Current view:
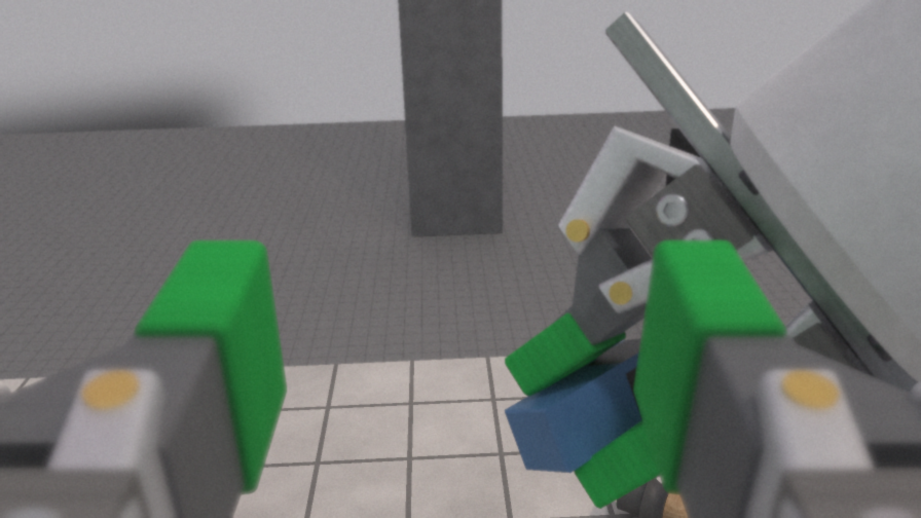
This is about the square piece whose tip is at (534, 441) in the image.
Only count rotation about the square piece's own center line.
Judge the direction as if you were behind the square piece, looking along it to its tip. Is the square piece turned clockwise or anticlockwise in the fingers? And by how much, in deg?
21° anticlockwise
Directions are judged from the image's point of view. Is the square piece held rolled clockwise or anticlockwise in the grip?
clockwise
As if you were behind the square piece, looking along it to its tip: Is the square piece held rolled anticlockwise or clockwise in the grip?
anticlockwise
